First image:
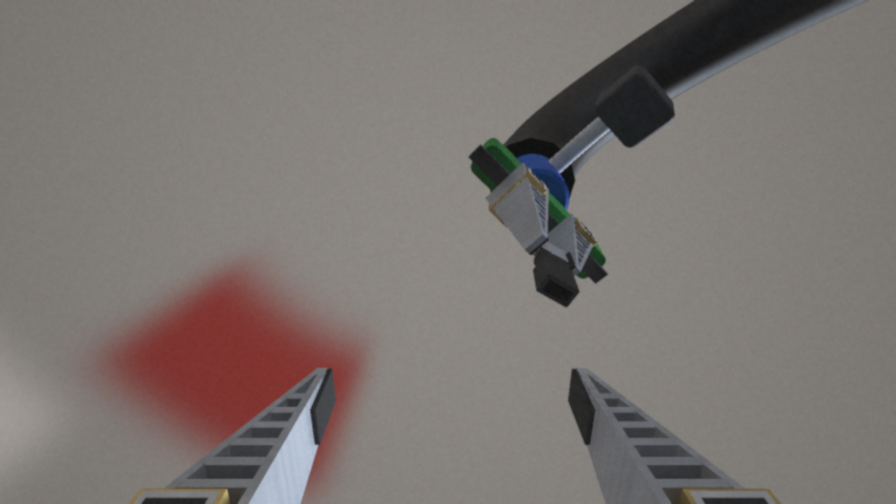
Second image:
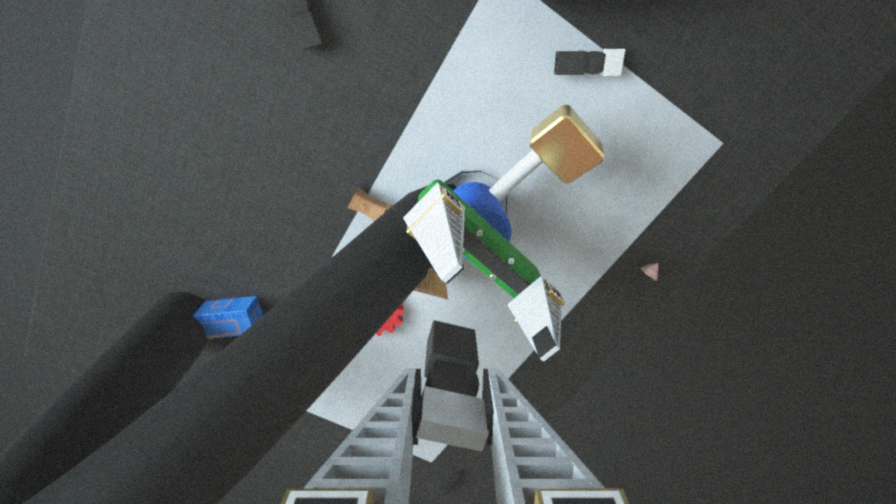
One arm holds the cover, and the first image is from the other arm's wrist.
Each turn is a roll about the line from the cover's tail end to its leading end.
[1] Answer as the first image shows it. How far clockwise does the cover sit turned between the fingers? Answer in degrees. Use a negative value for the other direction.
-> -15

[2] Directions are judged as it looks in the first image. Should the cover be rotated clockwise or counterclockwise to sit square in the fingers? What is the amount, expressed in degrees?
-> 15 degrees clockwise
